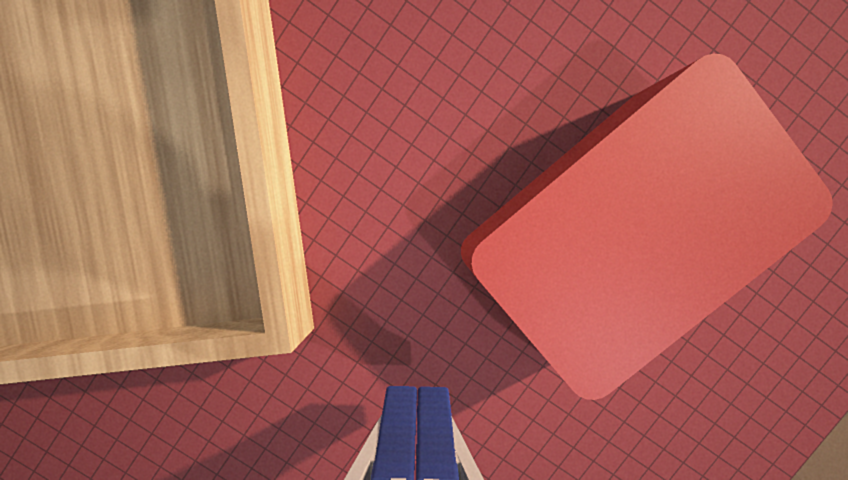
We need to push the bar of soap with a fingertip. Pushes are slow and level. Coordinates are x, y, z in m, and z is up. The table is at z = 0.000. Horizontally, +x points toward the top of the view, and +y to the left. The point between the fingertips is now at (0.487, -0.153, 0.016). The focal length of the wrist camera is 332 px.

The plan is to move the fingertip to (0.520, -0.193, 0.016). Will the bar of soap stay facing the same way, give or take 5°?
Yes.

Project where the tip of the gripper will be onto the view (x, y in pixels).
(546, 294)

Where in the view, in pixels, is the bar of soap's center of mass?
(622, 231)
